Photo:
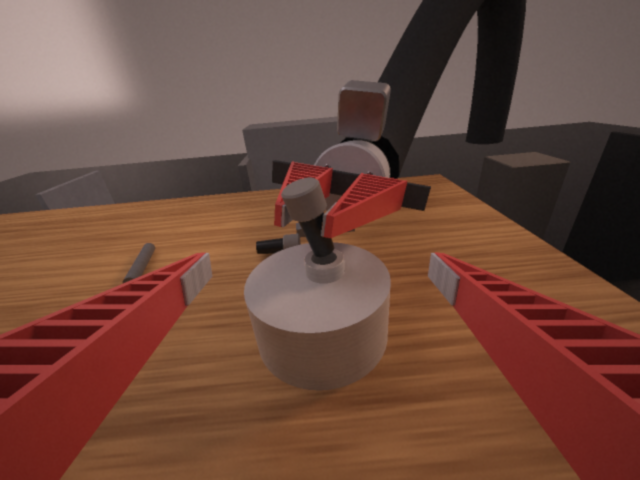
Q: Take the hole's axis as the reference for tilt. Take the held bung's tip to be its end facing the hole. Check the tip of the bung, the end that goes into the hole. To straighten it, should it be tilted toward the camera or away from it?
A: Toward the camera

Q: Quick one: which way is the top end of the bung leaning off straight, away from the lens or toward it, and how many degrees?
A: Toward the lens, 5°

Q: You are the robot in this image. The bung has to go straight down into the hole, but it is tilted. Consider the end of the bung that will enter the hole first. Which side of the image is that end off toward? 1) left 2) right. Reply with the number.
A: 2

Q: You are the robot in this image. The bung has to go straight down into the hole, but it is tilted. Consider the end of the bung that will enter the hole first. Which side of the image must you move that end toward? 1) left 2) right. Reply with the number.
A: 1

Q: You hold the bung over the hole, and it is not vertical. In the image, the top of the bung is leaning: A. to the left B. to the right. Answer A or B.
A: A
